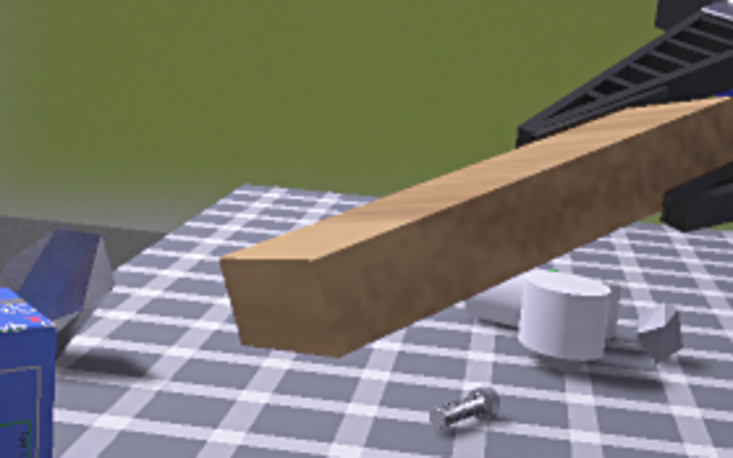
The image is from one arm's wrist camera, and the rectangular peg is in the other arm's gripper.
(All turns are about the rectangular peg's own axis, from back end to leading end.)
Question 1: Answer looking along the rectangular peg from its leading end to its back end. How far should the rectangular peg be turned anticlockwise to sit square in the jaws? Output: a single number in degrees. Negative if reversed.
-24
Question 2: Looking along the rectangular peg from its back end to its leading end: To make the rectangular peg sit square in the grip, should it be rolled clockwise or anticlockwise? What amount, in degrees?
Anticlockwise, 24°
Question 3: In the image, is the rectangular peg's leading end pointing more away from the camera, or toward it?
Toward
